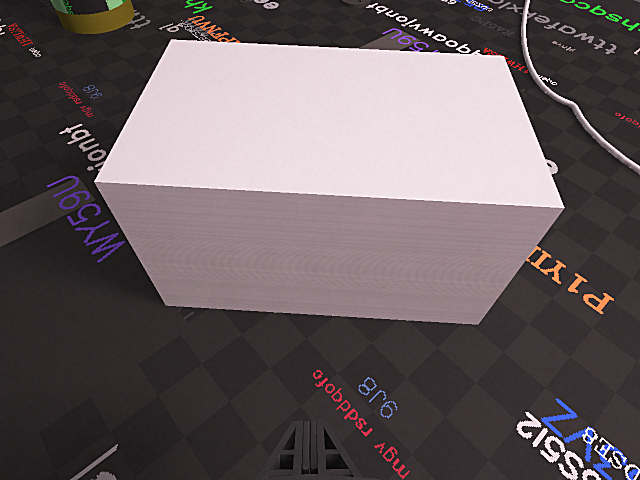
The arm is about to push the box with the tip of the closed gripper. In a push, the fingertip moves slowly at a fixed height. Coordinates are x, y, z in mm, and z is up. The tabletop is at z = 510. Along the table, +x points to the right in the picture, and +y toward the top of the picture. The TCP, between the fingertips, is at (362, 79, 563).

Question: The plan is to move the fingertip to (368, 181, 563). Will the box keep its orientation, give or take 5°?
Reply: Yes.

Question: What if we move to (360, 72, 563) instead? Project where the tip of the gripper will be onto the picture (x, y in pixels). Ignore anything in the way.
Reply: (302, 474)

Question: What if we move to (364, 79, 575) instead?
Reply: (321, 433)
